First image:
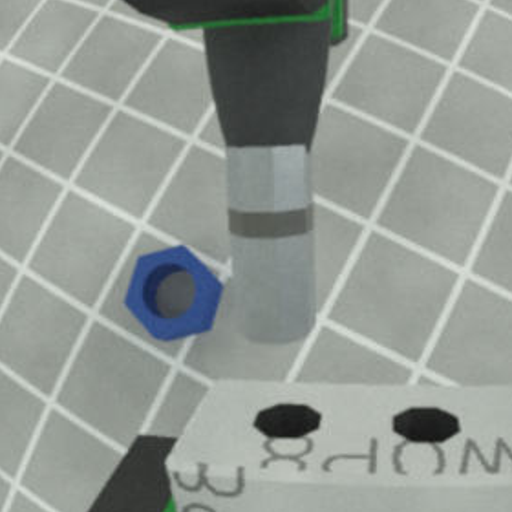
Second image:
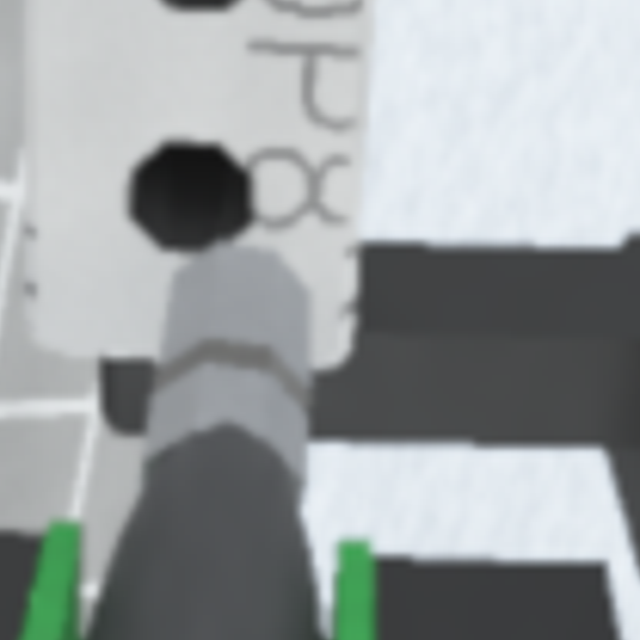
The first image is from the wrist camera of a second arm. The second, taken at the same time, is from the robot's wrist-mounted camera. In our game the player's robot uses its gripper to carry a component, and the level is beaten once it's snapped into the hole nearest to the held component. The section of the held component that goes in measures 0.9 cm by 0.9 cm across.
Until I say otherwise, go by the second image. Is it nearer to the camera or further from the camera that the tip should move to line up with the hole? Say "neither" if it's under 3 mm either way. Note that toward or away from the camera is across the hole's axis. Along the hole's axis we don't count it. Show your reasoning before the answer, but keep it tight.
The second image: tip at [238, 303], hole at [191, 198]
The first image: tip at [276, 329], hole at [287, 420]
Let g be the gap along the axis, d the offset away from the second image's camera, and s the offset to the right in the second image
s ≈ 4.1 mm
In the second image it looks 6.3 mm out along the axis: 0.45 g + 0.89 d - 0.03 s = 6.3
In the first image it looks 10.9 mm out along the axis: 0.85 g + 0.14 d - 0.51 s = 10.9
Solving: g = 15.4 mm, d = -0.6 mm
So: neither
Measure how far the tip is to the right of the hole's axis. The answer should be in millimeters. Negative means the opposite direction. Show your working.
Tip at [238, 303], hole at [191, 198]
Gap along the axis ≈ 15.3 mm
Pushed straight in, it lands at [248, 198]
Its miss has a component of 56.5 px to the right
Scale that way ≈ 13.9 px/mm
Offset = 56.5 / 13.9 = 4.1 mm
So: +4.1
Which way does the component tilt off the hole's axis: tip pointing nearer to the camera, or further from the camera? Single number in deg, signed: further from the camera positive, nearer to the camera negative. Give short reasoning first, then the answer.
If it were straight, the component would be seen about 30° from end-on
It's seen about 30° from end-on
Its back end leans 30 - 30 = 0°
So: 0
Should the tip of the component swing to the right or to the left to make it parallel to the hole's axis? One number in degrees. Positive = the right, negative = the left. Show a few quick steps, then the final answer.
Tip at [238, 303]
30 mm back along its center line: [210, 592]
If it were straight, that would be at [210, 592]
The difference has a component of 0.0 px to the right
At about 19.81 px/mm, that's 0.0 / 19.81 = 0.0 mm
Its back end leans asin(0.0 / 30) = 0° that way
So: 0
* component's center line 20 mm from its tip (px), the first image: [269, 161]
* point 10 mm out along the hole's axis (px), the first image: [283, 355]
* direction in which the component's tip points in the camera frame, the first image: [0.01, 0.96, 0.29]
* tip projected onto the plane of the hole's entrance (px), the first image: [284, 436]
